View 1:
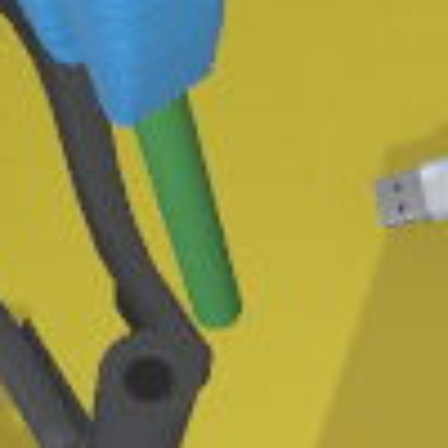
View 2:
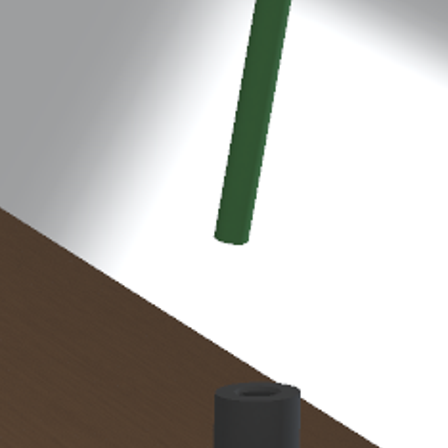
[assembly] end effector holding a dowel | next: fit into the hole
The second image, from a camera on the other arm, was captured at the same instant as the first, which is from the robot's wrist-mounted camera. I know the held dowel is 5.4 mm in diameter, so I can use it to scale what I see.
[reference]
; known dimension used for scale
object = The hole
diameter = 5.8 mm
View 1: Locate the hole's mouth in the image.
[150, 376]
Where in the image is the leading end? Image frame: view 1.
[218, 308]
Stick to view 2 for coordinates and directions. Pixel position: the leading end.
[231, 238]
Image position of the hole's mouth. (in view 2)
[258, 391]
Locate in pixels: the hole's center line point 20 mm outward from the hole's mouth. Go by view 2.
[261, 253]
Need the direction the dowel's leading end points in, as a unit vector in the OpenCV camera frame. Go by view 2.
[-0.18, 0.98, 0.06]
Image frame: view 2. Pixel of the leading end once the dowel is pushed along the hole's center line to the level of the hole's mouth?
[226, 386]
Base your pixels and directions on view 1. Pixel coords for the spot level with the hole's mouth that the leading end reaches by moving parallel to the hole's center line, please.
[196, 375]
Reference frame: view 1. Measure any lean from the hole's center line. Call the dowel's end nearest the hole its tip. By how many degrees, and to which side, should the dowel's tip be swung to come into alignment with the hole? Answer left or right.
16 degrees, left
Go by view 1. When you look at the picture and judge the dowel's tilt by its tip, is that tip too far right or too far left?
The tip is too far right.
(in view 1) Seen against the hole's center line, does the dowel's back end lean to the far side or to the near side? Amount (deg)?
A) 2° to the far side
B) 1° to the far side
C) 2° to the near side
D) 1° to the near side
A
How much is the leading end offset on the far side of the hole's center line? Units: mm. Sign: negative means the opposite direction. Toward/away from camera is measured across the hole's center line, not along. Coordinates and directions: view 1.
1.5
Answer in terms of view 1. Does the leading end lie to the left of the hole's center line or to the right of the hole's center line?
right
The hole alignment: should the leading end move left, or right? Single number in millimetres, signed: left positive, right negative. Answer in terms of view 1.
5.5
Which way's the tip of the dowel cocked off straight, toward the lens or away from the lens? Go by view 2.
Away
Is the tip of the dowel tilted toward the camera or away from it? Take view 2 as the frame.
away
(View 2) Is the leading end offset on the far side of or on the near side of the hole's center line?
far side
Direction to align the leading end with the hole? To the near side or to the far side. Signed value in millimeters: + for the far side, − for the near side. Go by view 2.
-3.3
